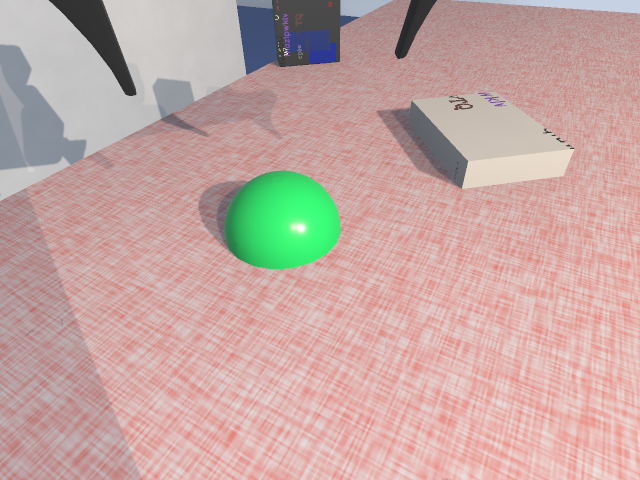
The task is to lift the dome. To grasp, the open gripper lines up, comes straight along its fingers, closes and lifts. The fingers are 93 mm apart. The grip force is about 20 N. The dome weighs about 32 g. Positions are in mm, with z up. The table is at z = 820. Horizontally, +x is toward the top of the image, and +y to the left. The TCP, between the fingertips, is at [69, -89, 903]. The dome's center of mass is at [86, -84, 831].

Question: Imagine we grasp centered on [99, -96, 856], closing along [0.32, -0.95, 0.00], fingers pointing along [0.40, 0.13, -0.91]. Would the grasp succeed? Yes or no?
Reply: No
